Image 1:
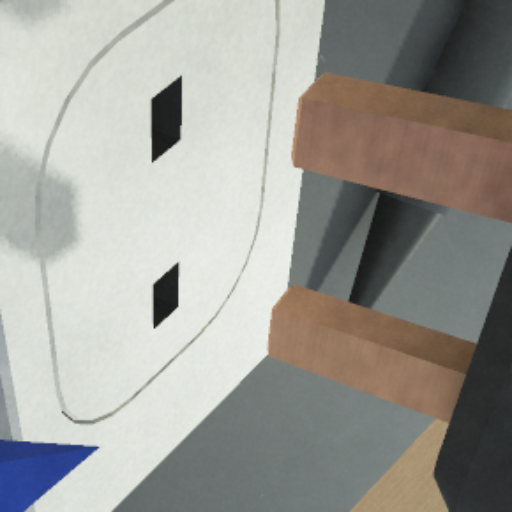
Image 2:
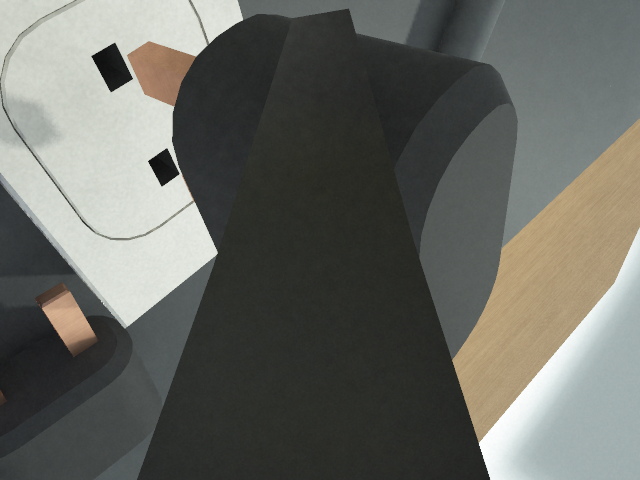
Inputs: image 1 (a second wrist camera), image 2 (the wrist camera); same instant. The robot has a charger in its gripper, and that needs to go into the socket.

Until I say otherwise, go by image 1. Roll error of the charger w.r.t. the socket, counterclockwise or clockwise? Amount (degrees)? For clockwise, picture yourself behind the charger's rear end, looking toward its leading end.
1 degree clockwise

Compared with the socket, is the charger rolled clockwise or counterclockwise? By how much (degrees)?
1 degree clockwise

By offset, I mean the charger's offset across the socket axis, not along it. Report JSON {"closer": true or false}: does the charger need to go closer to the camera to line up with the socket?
{"closer": false}

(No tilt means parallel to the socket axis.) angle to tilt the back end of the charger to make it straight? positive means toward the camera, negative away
+5°

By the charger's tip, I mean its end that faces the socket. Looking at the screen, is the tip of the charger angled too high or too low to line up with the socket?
Too low

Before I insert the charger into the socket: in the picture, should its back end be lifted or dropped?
Dropped
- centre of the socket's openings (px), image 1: (166, 215)
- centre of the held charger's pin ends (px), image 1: (288, 228)
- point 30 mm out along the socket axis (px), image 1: (462, 338)
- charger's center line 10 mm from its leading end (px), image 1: (402, 262)
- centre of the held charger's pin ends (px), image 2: (171, 129)
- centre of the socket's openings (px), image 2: (140, 122)
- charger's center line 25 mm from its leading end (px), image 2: (288, 181)
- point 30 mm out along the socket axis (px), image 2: (244, 191)
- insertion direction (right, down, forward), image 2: [-0.68, -0.46, 0.57]
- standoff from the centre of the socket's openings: 13.4 mm
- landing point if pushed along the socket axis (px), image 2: (129, 102)
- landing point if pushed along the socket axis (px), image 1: (165, 180)

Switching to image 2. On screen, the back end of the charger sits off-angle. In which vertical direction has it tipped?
Up

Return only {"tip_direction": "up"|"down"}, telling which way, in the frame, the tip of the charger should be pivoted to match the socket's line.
{"tip_direction": "up"}
